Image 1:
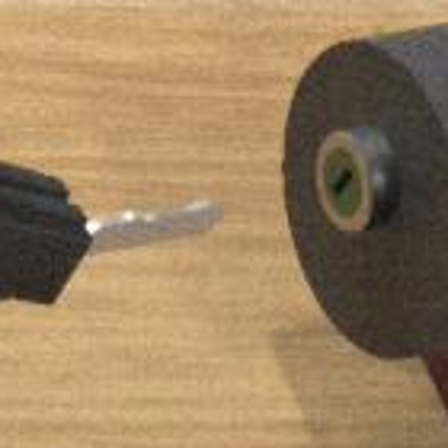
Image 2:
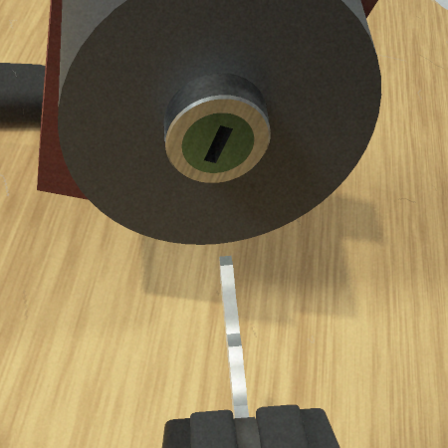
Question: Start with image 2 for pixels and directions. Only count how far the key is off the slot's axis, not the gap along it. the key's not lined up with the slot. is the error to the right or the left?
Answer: to the left
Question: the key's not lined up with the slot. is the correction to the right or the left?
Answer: to the right
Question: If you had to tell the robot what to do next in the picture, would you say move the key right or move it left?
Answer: I'd say move it right.
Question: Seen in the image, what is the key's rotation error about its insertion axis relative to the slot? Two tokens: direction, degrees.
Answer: anticlockwise 24
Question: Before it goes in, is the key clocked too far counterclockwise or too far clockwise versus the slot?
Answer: counterclockwise
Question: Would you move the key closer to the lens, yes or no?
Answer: Yes
